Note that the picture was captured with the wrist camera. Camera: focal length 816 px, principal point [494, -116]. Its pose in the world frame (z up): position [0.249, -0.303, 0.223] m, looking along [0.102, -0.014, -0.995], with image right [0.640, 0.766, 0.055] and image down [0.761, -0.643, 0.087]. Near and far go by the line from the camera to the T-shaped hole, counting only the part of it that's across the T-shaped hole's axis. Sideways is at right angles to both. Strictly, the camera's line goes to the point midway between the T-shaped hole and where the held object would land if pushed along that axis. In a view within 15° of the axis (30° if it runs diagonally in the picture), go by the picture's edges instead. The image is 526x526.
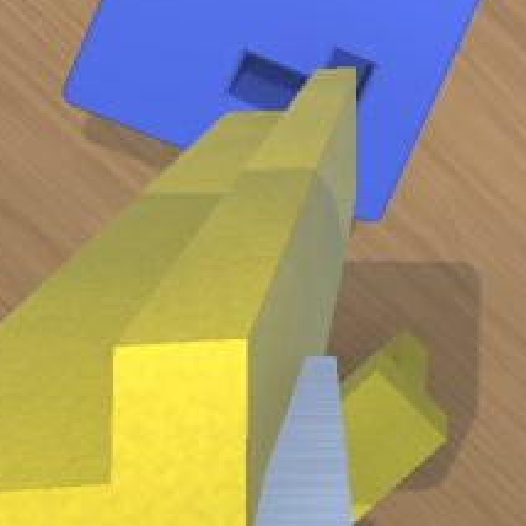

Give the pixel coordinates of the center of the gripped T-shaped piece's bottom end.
[292, 133]
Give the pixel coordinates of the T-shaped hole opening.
[292, 98]
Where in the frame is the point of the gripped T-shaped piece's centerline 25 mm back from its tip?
[273, 165]
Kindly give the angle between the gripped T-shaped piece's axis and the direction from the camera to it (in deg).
14°
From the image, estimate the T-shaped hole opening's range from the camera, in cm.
19.3 cm
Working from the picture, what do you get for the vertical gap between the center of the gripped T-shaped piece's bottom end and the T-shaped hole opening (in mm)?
12 mm
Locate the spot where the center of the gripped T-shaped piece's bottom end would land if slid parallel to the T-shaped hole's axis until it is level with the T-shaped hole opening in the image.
[302, 113]
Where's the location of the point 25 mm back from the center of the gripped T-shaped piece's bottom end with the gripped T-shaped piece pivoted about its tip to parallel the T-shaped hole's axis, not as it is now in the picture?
[265, 188]
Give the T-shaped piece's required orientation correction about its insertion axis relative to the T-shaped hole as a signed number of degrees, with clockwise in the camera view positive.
24°
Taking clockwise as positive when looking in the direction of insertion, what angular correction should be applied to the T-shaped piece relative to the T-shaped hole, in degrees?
24°
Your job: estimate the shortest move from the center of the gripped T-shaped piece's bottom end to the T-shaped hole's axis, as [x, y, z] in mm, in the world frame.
[-3.9, 0.6, 0.0]
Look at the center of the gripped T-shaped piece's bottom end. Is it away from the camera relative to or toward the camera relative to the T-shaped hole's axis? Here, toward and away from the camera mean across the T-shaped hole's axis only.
Away
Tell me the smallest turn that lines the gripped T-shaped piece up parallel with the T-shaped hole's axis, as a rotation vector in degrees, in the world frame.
[8, 5, 0]
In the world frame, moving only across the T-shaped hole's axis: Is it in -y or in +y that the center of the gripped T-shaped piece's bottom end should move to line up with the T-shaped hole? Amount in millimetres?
+y, 1 mm
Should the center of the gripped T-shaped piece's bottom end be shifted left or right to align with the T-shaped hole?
Left
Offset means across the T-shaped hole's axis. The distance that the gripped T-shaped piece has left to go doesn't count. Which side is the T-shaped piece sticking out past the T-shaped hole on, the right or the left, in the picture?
right
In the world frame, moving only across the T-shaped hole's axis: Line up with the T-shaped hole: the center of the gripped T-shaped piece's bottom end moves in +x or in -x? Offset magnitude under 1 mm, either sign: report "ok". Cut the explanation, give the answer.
-x
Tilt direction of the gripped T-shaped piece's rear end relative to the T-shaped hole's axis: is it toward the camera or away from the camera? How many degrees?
Toward, 10°
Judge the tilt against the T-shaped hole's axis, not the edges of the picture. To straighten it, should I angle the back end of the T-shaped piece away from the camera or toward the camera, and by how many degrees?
Away from the camera, 10 degrees
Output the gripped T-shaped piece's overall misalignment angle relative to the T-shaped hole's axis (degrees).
10°
